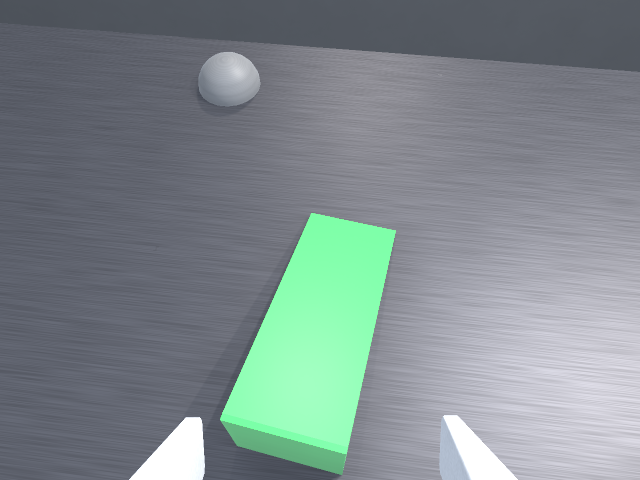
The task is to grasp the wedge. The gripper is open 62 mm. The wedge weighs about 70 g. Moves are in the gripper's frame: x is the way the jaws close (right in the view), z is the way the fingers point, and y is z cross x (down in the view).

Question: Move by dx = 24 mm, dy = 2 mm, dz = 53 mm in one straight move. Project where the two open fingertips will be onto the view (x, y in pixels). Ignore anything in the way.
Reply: (302, 359) and (474, 358)

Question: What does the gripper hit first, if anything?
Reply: The wedge

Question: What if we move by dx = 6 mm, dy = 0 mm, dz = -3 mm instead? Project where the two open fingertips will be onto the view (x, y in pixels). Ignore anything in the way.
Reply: (225, 451) and (468, 450)

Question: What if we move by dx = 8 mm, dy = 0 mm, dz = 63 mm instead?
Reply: (261, 343) and (425, 342)

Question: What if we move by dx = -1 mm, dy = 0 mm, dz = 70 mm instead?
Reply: (238, 337) and (397, 336)

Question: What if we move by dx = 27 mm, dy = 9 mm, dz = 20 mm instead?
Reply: (307, 429) and (512, 428)

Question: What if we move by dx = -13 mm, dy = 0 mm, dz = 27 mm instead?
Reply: (179, 393) and (379, 391)

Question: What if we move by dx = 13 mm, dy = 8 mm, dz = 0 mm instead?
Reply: (254, 469) and (488, 468)

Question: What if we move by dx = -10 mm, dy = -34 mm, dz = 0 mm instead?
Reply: (155, 323) and (405, 321)
